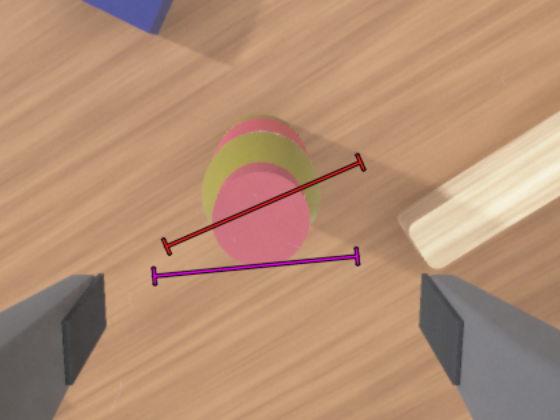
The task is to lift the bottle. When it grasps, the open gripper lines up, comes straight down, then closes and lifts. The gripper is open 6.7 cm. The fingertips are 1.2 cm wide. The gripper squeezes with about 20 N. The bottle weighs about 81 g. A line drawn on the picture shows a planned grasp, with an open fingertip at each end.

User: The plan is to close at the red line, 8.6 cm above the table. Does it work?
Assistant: Yes.
